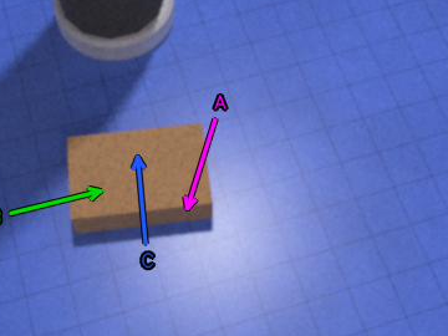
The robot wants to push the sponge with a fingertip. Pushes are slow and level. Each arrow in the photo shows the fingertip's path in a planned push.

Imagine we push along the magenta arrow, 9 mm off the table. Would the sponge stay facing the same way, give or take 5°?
No.
